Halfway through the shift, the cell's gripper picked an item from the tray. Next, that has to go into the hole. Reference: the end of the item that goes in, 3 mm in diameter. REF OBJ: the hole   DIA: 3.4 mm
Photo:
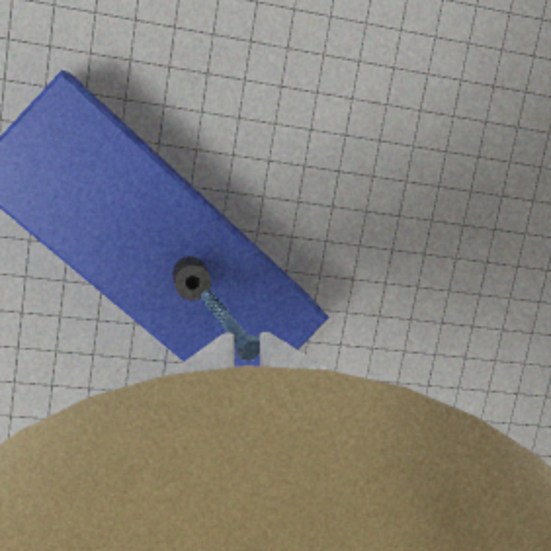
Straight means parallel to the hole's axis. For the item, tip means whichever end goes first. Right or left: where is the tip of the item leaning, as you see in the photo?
left
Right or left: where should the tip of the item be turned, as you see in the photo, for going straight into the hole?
right
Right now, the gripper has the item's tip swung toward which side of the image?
Left
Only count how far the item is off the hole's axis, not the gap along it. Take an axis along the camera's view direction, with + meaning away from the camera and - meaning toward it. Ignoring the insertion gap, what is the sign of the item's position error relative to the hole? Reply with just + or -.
+
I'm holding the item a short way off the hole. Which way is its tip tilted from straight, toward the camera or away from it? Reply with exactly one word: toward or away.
toward
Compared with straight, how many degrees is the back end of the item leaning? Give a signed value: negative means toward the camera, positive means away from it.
+13°
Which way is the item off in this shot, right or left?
It's off to the right.
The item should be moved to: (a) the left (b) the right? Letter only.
a
